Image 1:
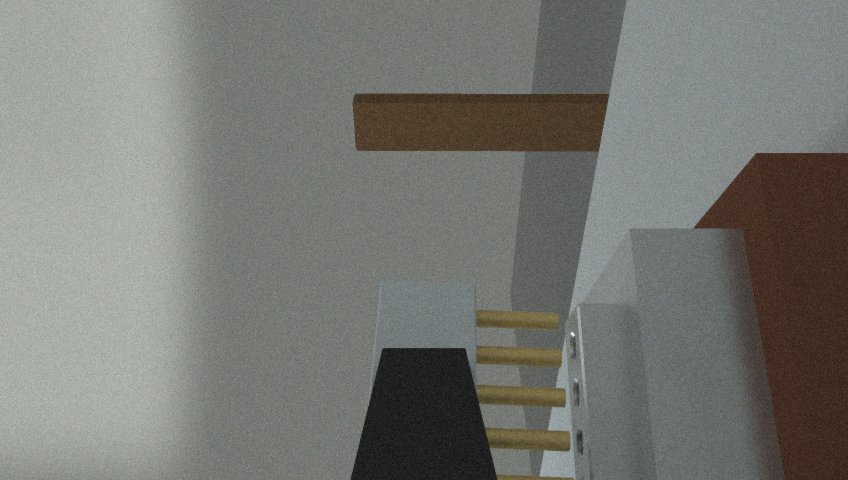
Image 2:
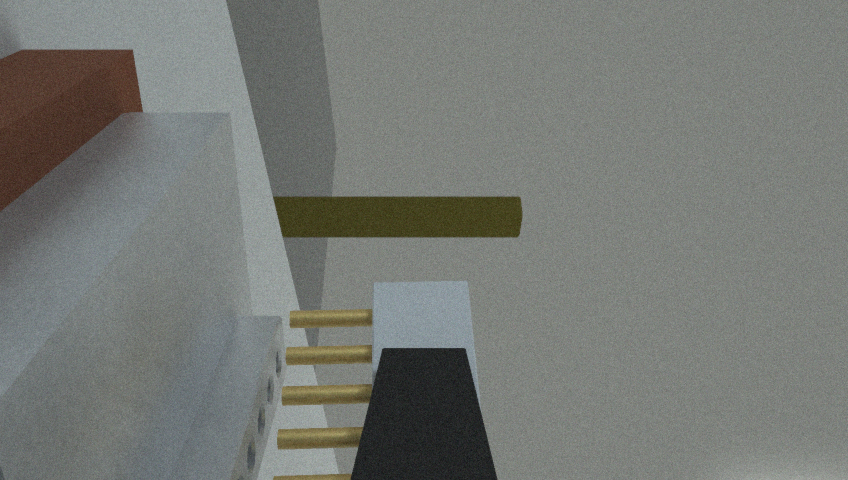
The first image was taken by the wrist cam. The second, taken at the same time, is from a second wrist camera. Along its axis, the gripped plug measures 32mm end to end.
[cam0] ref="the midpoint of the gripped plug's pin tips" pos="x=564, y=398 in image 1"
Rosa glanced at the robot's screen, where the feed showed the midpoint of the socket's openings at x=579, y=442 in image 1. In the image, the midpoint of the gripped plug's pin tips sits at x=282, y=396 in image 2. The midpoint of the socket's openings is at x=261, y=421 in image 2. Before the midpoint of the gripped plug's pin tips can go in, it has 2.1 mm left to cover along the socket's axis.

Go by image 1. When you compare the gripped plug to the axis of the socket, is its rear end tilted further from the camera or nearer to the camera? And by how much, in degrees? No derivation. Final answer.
0°
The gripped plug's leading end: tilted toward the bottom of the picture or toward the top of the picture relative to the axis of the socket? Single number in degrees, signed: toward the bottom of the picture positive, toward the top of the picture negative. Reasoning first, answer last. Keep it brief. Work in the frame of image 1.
Leading end at x=564, y=398
30 mm back along its center line: x=386, y=390
If it were straight, that would be at x=385, y=397
The difference has a component of 7.3 px toward the top of the picture
At about 6.06 px/mm, that's 7.3 / 6.06 = 1.2 mm
Its rear end leans asin(1.2 / 30) = 2° that way, so its leading end points toward the bottom of the picture
Final answer: 2
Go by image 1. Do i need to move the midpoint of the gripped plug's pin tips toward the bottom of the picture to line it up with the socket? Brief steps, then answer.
Leading end at x=564, y=398, socket at x=579, y=442
Gap along the axis ≈ 2.1 mm
Pushed straight in, it lands at x=577, y=398
Its miss has a component of 44.6 px toward the top of the picture
Scale that way ≈ 6.18 px/mm
Offset = 44.6 / 6.18 = 7.2 mm
Final answer: yes
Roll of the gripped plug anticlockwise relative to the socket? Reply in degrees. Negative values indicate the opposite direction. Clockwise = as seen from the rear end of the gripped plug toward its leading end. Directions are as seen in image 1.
21
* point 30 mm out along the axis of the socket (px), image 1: x=398, y=442
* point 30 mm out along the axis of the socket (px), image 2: x=450, y=420
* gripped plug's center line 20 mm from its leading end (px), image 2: x=402, y=392
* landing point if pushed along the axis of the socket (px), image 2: x=270, y=396
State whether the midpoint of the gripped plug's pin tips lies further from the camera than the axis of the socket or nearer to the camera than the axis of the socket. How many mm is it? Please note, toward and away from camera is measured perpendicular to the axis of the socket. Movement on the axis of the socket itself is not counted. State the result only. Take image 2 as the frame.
6.1 mm further
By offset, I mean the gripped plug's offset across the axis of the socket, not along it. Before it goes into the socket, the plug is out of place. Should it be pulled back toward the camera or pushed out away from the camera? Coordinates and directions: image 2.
Pulled back
